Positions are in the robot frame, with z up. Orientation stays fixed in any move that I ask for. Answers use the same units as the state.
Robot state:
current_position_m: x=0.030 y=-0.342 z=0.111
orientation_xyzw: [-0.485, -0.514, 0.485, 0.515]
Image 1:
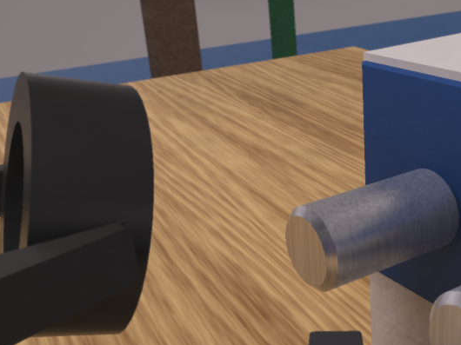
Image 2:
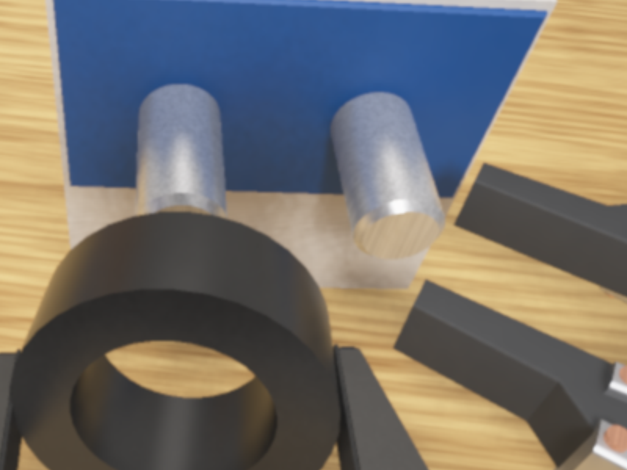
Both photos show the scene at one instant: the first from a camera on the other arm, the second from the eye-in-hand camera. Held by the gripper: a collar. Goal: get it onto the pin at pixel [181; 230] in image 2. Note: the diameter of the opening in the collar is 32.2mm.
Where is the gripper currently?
x=0.030 y=-0.342 z=0.111
